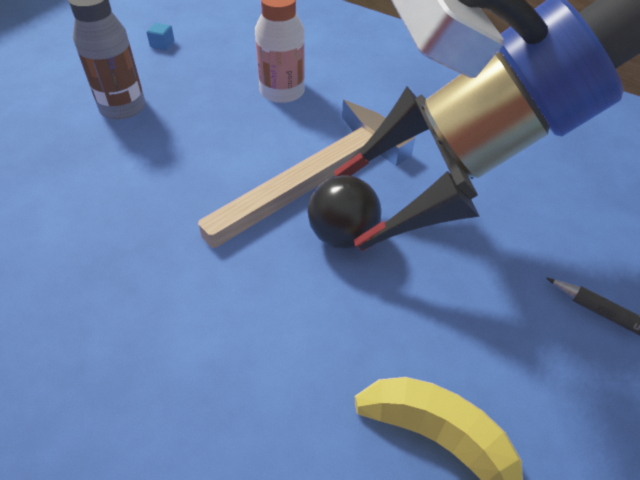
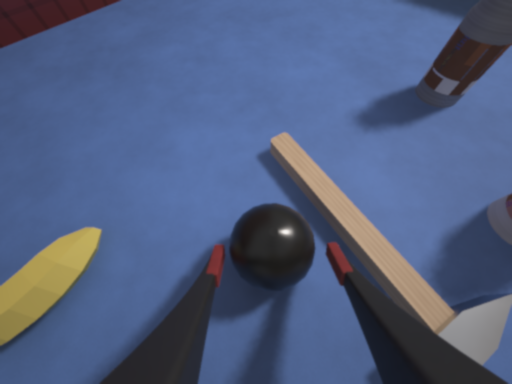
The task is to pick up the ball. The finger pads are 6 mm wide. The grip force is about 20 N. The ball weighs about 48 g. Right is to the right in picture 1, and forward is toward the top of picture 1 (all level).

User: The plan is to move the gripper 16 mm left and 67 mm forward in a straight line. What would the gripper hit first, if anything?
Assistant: The ball
